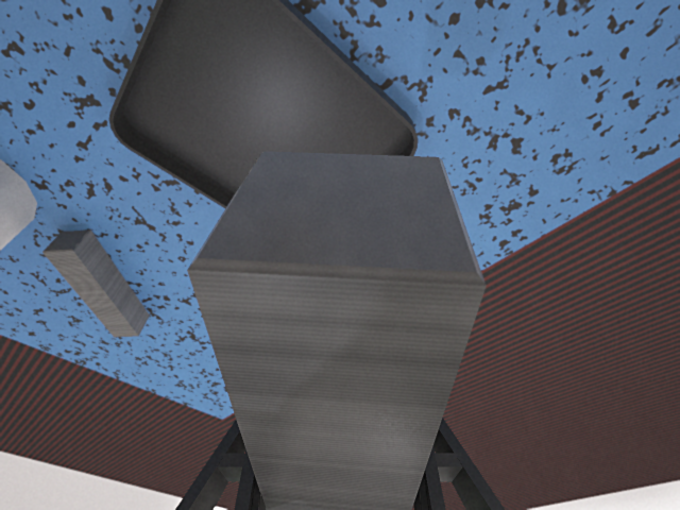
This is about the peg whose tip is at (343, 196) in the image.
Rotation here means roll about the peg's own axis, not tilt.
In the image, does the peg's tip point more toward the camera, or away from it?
toward
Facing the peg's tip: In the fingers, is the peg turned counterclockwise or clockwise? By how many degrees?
clockwise, 4°
